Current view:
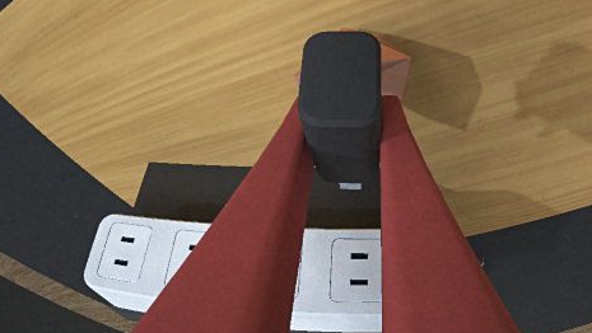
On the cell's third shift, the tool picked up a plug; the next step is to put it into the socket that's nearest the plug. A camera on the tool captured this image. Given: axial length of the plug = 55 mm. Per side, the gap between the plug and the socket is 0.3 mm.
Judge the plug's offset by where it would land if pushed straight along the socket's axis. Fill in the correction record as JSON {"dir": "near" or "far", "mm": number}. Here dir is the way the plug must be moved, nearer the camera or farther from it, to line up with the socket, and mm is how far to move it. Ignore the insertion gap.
{"dir": "near", "mm": 5.4}
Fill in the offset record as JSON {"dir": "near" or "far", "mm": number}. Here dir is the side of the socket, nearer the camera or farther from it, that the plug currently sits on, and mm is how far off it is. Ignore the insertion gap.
{"dir": "far", "mm": 5.4}
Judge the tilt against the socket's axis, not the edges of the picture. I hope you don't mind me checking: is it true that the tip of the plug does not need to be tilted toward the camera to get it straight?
No
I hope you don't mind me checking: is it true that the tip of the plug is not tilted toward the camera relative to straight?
Yes
